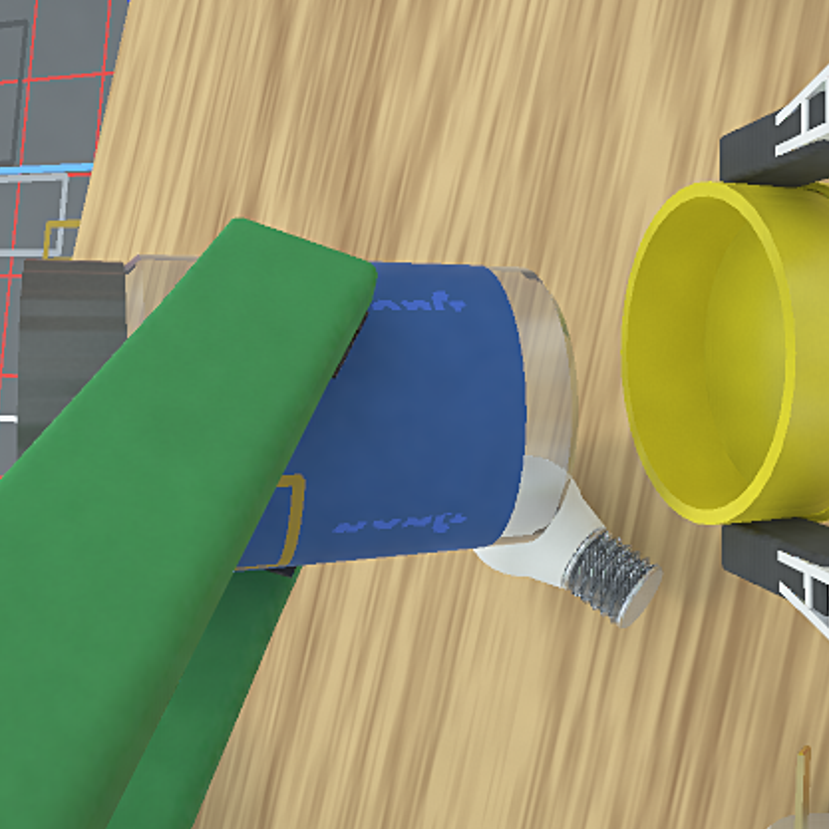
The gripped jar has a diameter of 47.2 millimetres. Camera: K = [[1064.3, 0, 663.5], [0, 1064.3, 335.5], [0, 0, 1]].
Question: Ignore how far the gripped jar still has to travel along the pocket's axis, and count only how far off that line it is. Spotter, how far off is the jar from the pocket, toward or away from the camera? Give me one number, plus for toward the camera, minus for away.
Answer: -15 mm

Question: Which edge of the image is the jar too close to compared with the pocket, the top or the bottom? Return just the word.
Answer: bottom
